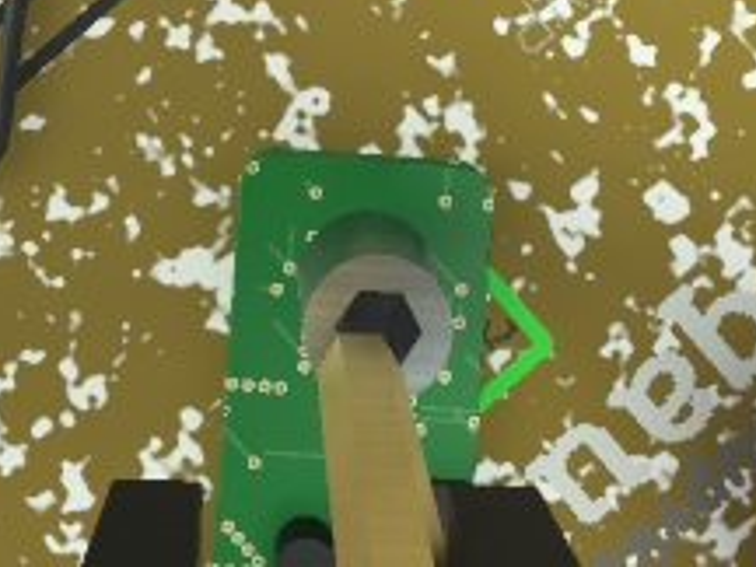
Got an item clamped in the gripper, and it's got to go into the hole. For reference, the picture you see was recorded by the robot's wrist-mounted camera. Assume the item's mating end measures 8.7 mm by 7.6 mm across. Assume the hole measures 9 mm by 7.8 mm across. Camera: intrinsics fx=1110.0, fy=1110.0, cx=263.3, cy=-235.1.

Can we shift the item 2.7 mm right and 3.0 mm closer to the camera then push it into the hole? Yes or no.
No. Twist the item 3° clockwise, as seen from its rear end. Then make that move, and guide it straight in.
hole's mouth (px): [378, 329]
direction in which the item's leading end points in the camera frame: [-0.01, 0.01, 1.00]
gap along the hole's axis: 1.1 mm
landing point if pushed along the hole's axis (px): [358, 363]
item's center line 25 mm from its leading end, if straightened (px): [389, 539]
